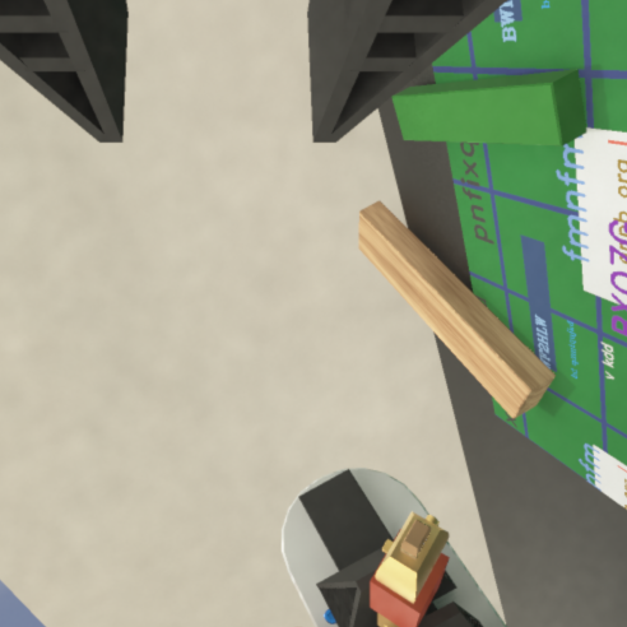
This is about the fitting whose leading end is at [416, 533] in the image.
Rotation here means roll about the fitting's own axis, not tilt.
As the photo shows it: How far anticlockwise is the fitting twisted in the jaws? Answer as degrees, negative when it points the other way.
29.5
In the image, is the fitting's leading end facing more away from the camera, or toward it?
toward
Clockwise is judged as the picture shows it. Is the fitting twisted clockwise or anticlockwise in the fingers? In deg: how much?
anticlockwise, 29.5 degrees
